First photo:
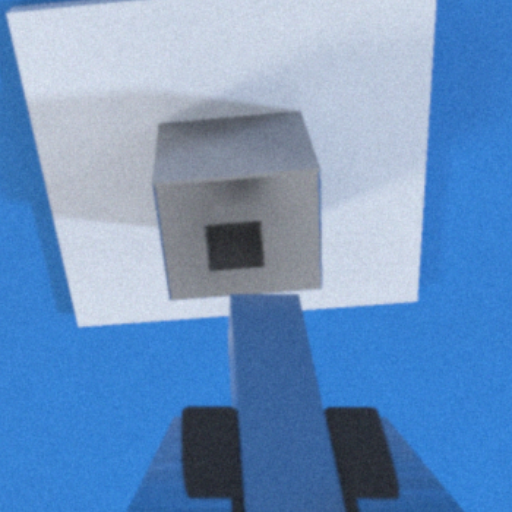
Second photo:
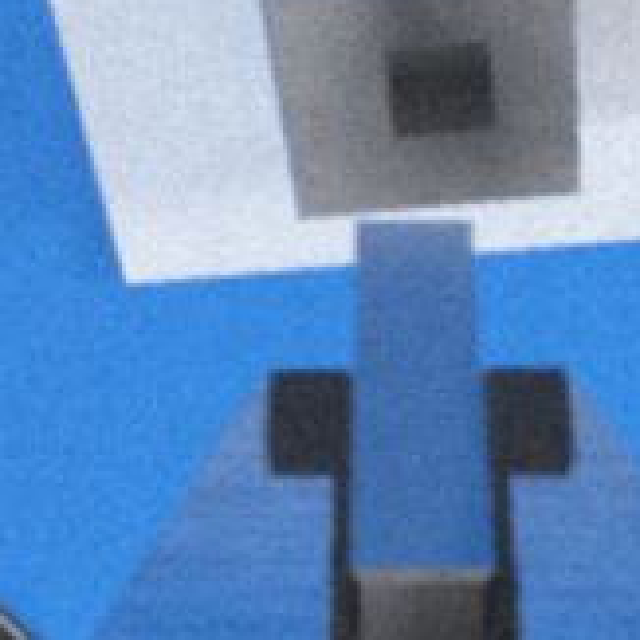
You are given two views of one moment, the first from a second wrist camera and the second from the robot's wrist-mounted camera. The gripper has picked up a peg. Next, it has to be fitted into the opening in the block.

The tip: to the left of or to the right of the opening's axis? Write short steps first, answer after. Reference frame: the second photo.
Tip at (413,259), opening at (439,90)
Gap along the axis ≈ 24.5 mm
Pushed straight in, it lands at (410,116)
Its miss has a component of 30.3 px to the left
Scale that way ≈ 9.23 px/mm
Offset = 30.3 / 9.23 = 3.3 mm
Answer: Left
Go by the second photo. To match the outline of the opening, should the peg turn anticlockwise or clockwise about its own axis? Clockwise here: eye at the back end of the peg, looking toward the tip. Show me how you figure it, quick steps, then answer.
Across its tip, its midline runs from (364,260) to (463,259)
Matched to the opening, that would run from (364,264) to (462,255)
So it's rolled about 6° clockwise
Answer: Anticlockwise
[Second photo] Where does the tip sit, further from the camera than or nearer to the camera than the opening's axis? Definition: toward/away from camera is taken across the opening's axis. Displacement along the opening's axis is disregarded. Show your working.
The second photo: tip at (413,259), opening at (439,90)
The first photo: tip at (262,317), opening at (234,246)
Let g be the gap along the axis, d the offset away from the second photo's camera, and s the offset to the right in the second photo
s ≈ -3.3 mm
In the second photo it looks 16.4 mm out along the axis: 0.56 g + 0.83 d + 0.01 s = 16.4
In the first photo it looks 12.1 mm out along the axis: 0.59 g - 0.8 d - 0.05 s = 12.1
Solving: g = 24.6 mm, d = 3.2 mm
Answer: Further
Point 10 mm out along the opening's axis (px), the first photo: (237,278)
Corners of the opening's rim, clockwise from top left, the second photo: (380,50), (489,40), (496,129), (391,139)
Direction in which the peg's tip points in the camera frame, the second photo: [0.01, -0.69, 0.73]
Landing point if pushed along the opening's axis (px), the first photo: (251,232)
